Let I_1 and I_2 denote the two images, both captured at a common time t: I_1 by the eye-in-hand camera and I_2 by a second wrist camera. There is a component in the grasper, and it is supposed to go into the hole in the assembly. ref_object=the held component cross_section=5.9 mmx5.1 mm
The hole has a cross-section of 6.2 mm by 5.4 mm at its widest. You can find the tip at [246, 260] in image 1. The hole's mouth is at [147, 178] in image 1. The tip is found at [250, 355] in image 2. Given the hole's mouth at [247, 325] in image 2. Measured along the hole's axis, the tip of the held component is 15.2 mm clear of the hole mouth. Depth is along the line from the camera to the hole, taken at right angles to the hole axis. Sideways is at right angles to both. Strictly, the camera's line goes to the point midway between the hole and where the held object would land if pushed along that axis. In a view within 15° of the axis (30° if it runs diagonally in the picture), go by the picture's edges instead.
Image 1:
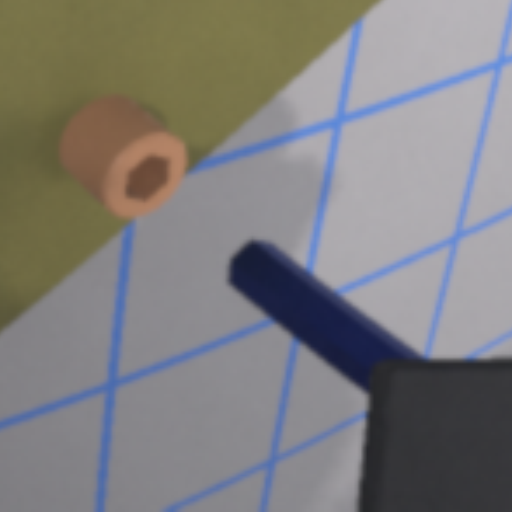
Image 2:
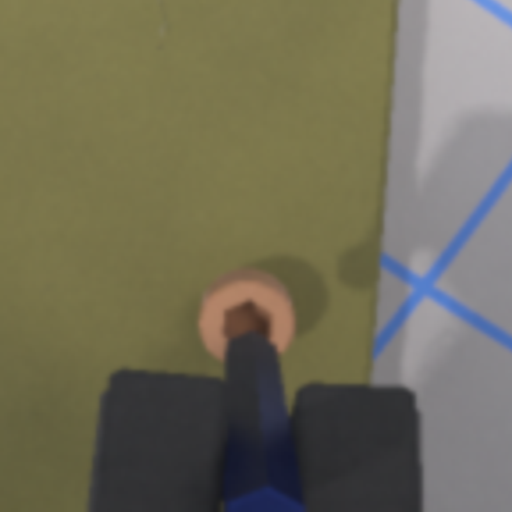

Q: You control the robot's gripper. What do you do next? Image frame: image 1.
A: It's lined up and straight, so push it straight in.
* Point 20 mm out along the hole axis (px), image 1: [279, 288]
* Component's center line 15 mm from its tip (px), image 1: [359, 348]
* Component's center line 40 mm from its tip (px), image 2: [260, 476]
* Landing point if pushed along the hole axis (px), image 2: [247, 324]
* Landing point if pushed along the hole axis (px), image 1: [148, 177]
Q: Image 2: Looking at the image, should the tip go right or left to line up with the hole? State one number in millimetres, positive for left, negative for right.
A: 0
